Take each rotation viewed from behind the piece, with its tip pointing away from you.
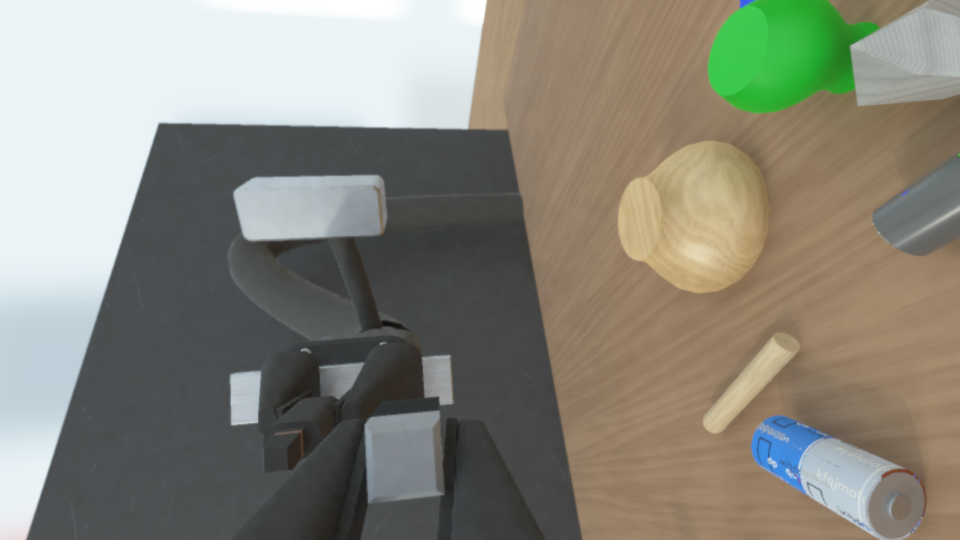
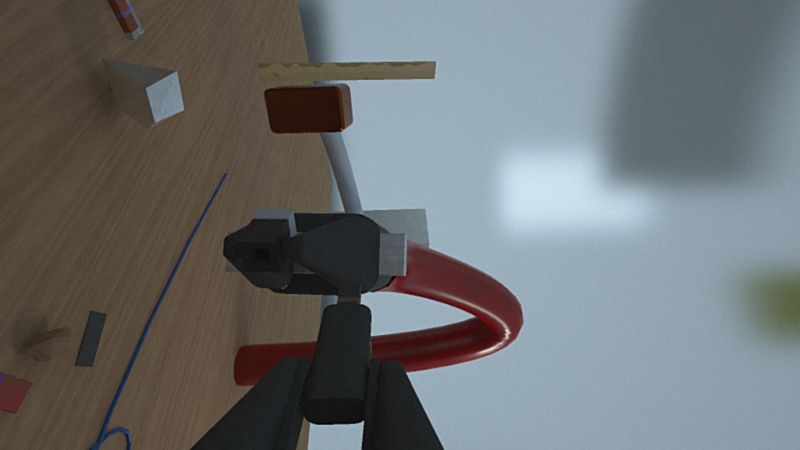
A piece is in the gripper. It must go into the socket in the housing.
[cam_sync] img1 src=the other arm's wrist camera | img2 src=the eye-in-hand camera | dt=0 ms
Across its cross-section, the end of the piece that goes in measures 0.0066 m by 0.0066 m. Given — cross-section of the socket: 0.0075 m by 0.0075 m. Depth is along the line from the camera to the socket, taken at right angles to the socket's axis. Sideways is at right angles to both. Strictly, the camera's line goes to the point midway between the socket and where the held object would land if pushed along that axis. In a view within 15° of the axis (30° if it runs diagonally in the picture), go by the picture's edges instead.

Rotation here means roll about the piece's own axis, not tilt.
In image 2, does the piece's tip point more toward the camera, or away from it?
Away

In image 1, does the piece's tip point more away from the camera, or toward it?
Toward

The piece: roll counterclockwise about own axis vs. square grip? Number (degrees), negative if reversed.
0
